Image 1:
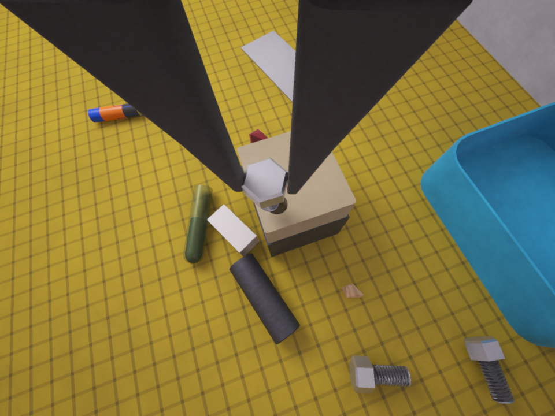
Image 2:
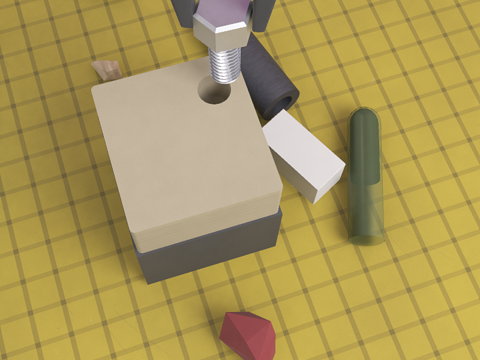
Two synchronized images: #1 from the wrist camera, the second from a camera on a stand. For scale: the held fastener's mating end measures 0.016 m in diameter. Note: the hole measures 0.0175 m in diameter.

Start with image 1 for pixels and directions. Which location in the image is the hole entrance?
[277, 204]
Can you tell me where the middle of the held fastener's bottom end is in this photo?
[269, 201]
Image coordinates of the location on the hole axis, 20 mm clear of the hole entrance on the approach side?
[275, 194]
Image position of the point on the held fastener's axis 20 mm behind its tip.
[267, 193]
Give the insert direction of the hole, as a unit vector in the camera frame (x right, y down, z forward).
[0.04, 0.36, 0.93]
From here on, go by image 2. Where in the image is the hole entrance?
[214, 89]
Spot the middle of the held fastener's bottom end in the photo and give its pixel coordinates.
[225, 72]
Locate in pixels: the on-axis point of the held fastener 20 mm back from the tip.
[224, 46]
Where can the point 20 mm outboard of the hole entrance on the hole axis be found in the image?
[213, 69]
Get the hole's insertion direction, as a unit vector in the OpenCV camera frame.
[-0.02, 0.38, 0.92]
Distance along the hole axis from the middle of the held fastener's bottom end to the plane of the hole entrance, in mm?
12 mm
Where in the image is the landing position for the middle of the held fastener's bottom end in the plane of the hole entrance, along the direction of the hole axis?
[225, 84]
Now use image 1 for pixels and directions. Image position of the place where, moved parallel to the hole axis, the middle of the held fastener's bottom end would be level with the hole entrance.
[270, 207]
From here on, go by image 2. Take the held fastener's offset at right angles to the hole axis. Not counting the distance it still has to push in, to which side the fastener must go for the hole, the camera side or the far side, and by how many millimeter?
To the camera side, 3 mm.
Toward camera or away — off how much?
3 mm away from the camera.
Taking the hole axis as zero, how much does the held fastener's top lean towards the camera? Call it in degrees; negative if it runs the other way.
-6.1
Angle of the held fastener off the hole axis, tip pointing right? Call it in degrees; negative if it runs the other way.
1.0
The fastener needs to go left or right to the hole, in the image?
Left
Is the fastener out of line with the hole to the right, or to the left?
right
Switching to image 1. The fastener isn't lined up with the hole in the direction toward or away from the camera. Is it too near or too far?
Too near
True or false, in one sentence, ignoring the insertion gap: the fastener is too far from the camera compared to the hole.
False, it is not too far from the camera.
